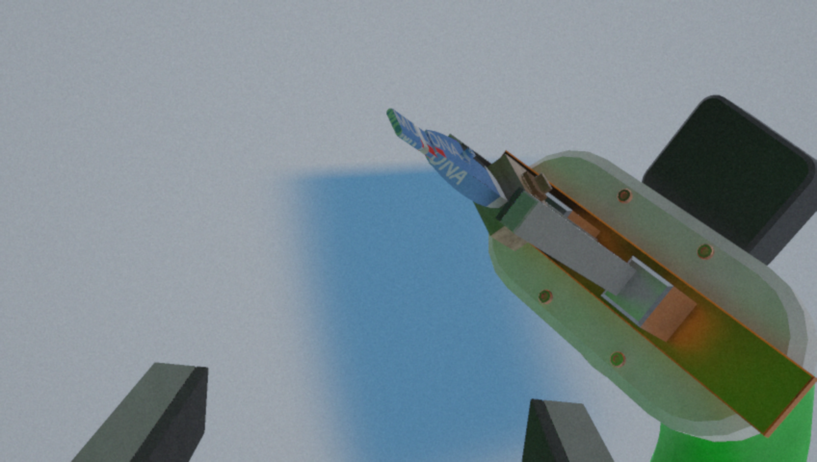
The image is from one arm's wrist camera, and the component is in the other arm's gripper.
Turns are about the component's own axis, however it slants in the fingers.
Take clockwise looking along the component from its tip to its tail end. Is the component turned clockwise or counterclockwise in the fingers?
Clockwise

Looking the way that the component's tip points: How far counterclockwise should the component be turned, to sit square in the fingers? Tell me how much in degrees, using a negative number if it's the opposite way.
-20

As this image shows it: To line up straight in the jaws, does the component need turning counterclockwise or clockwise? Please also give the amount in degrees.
Counterclockwise, 20°

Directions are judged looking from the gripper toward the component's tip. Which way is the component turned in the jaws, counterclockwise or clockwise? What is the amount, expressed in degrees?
Counterclockwise, 20°

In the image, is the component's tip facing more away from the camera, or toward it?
Toward
